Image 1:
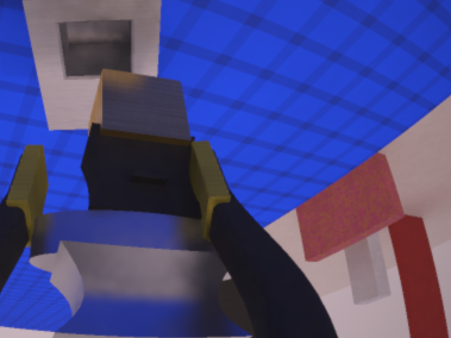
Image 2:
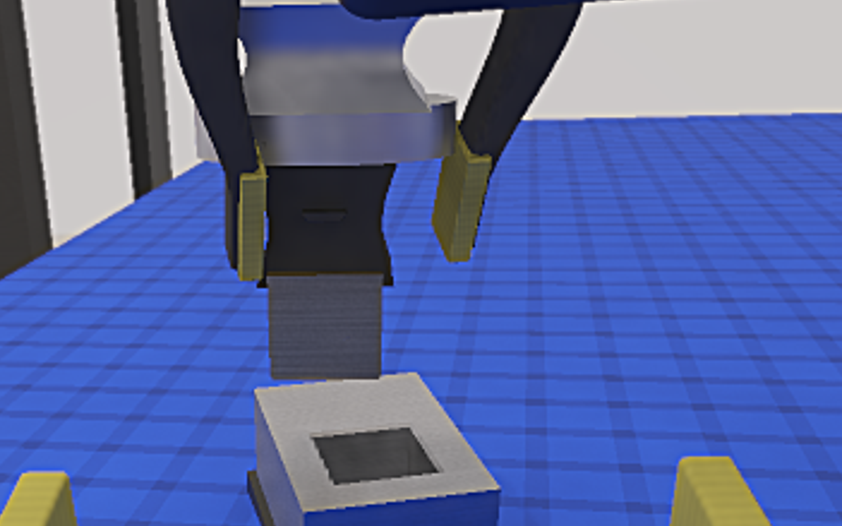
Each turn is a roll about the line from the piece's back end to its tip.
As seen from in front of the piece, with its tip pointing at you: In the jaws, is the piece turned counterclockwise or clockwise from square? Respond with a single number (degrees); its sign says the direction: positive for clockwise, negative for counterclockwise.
-13
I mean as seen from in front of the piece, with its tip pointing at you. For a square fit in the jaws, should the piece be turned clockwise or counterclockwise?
clockwise
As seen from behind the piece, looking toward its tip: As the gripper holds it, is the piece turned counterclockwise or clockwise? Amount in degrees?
clockwise, 13°
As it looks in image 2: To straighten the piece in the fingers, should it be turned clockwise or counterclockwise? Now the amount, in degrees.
counterclockwise, 13°
